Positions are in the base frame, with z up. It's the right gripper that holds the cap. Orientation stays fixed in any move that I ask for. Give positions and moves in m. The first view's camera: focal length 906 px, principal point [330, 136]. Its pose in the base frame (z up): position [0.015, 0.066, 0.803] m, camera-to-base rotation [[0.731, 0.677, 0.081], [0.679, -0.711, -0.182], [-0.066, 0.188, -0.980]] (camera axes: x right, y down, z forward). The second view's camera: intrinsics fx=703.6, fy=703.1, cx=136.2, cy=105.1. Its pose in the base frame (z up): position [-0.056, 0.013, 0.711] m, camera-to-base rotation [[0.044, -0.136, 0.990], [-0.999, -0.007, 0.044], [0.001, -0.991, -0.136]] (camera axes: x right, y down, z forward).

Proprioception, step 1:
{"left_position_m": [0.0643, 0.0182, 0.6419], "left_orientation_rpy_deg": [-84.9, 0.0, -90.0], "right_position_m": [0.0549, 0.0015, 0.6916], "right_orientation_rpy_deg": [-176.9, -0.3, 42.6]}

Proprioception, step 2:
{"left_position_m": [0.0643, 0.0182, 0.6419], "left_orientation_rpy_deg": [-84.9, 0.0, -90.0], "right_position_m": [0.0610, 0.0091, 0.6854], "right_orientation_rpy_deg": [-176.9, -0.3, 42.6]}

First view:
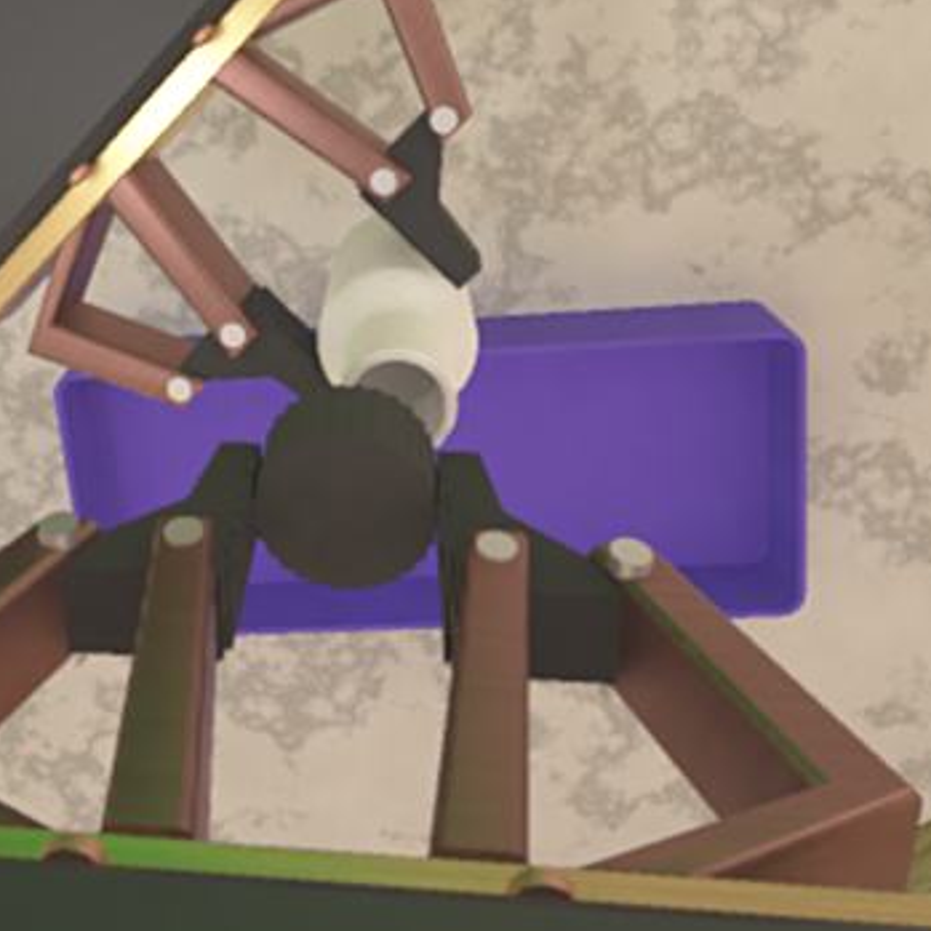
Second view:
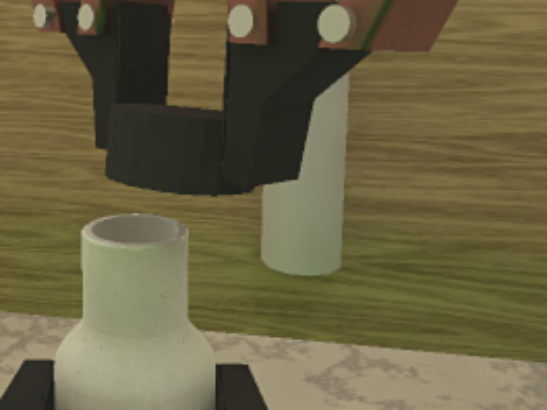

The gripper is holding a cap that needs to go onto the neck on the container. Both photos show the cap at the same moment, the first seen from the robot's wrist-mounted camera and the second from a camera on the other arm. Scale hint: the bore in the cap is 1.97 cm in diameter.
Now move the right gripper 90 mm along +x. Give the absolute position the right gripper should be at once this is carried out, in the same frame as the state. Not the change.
[0.1510, 0.0091, 0.6854]
